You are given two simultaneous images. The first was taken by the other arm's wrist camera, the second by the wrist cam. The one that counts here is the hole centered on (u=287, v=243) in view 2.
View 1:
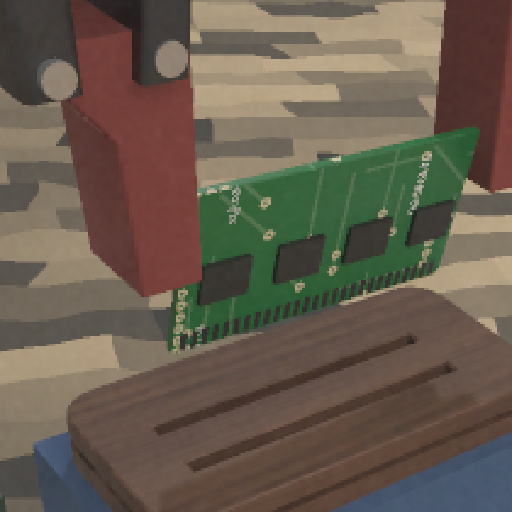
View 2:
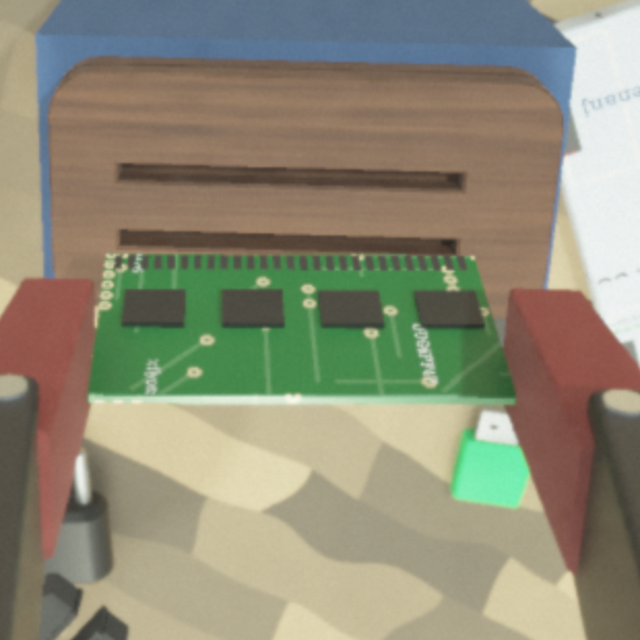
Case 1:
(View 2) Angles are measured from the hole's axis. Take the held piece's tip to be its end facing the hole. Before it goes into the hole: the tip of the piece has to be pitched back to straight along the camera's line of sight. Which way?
Away from the lens
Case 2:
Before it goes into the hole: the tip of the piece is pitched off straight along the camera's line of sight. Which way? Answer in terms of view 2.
Toward the lens
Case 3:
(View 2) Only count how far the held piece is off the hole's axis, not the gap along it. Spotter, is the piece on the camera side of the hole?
Yes
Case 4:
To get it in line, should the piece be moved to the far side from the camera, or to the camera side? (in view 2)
To the far side from the camera, 6 mm.
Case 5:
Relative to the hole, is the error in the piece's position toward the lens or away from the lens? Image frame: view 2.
Toward the lens
